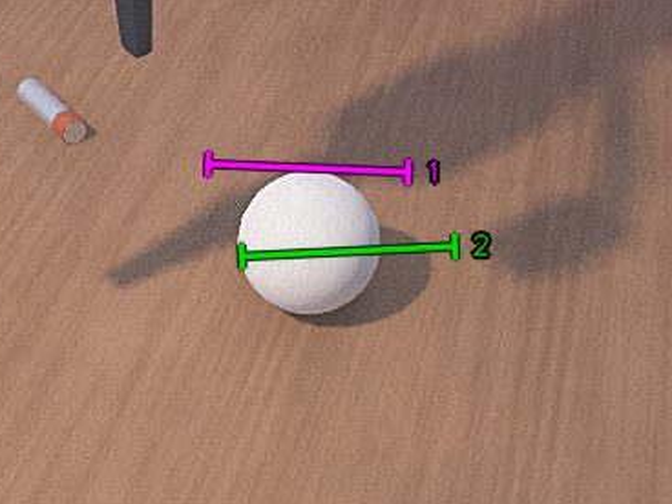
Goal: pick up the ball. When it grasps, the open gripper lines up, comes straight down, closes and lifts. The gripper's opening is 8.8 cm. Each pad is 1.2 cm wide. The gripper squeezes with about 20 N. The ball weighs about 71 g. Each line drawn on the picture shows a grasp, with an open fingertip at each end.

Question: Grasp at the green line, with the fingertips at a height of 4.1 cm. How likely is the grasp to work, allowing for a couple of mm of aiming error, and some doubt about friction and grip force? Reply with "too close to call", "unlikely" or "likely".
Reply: unlikely
